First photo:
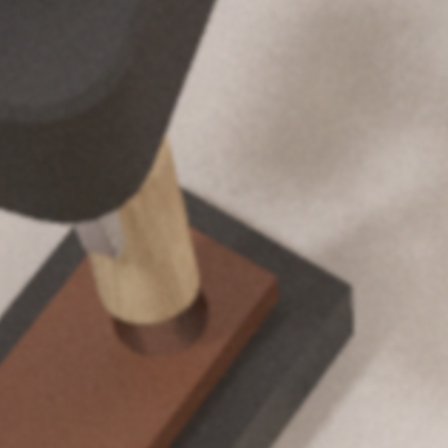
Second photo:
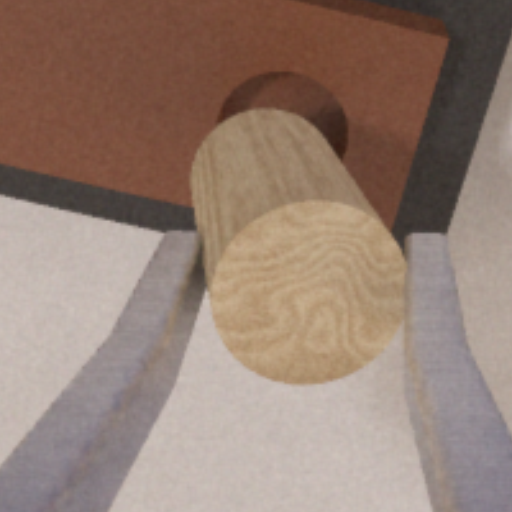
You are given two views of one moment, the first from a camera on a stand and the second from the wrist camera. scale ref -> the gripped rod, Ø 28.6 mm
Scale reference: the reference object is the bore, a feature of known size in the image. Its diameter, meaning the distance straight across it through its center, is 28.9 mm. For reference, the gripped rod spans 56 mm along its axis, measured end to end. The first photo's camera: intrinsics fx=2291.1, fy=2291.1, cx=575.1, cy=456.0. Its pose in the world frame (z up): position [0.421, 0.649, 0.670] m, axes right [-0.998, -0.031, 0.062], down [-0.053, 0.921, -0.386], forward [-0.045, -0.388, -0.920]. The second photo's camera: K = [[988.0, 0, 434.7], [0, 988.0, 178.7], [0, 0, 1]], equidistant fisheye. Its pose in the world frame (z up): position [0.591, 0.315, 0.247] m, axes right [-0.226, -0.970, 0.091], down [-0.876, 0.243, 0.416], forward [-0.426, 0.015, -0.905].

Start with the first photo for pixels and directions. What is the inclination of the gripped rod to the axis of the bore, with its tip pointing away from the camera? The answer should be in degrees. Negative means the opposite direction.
-13

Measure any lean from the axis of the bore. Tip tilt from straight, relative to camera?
13° toward the camera.

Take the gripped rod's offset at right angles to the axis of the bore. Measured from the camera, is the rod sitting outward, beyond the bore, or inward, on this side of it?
Inward

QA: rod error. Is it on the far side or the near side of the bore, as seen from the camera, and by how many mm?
Near side, 1.9 mm

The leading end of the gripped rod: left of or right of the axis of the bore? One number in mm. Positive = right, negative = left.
-1.2
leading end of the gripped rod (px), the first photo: (149, 284)
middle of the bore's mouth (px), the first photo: (160, 314)
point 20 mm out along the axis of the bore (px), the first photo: (153, 283)
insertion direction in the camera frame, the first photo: [-0.06, 0.39, 0.92]
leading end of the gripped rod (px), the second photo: (264, 180)
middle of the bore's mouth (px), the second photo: (281, 134)
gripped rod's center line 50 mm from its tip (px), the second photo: (305, 281)
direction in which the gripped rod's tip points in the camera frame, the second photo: [-0.28, -0.29, 0.91]
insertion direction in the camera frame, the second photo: [-0.09, -0.42, 0.90]
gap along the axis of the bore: 23.6 mm
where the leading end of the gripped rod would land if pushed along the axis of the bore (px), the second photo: (271, 134)
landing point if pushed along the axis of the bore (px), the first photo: (157, 320)
